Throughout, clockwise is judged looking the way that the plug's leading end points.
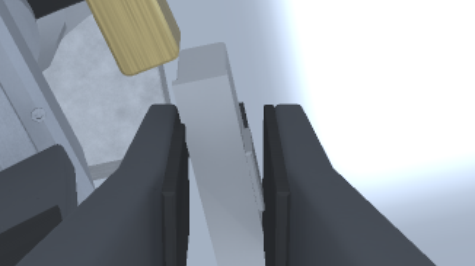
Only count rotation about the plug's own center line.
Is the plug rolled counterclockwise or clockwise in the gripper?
Counterclockwise
